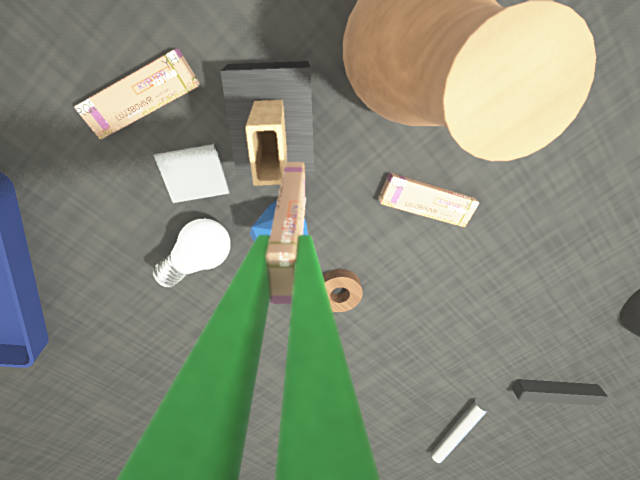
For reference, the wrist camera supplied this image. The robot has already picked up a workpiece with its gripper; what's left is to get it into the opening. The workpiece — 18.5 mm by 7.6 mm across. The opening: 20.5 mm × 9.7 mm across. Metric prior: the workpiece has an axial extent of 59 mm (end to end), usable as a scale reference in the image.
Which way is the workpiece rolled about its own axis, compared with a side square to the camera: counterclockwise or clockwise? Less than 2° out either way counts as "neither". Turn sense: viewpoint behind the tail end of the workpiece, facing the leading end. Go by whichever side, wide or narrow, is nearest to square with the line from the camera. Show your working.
Across its leading end, its midline runs from [287, 182] to [303, 182]
Square to the camera, that would run from [287, 181] to [303, 184]
So it's rolled about 9° counterclockwise
Final answer: Counterclockwise
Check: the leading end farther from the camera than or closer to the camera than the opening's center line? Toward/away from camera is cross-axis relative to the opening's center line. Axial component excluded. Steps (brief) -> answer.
Leading end at [295, 182], opening at [266, 156]
Gap along the axis ≈ 1.8 mm
Pushed straight in, it lands at [295, 181]
Its miss has a component of 22.9 px farther from the camera
Scale that way ≈ 2.37 px/mm
Offset = 22.9 / 2.37 = 9.7 mm
Final answer: Farther
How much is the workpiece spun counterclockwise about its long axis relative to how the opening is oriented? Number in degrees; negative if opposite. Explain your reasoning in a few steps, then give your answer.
Across its leading end, its midline runs from [287, 182] to [303, 182]
Matched to the opening, that would run from [287, 183] to [303, 182]
So it's rolled about 2° clockwise
Final answer: -2
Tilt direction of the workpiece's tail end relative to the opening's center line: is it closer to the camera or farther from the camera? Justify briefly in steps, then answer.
Leading end at [295, 182]
50 mm back along its center line: [284, 260]
If it were straight, that would be at [298, 252]
The difference has a component of 9.0 px farther from the camera
At about 2.83 px/mm, that's 9.0 / 2.83 = 3.2 mm
Its tail end leans asin(3.2 / 50) = 4° that way, so its leading end points closer to the camera
Final answer: Farther
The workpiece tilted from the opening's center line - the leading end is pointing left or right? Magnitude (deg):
Right, 4°
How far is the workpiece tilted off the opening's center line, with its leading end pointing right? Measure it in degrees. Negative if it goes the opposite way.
4
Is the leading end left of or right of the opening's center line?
Right
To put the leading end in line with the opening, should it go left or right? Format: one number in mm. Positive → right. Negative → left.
-11.7
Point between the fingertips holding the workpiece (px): [286, 253]
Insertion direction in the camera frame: [-0.08, -0.52, 0.85]
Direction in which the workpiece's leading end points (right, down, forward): [0.00, -0.57, 0.82]
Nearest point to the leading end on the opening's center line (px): [266, 158]
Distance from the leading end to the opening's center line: 15.2 mm
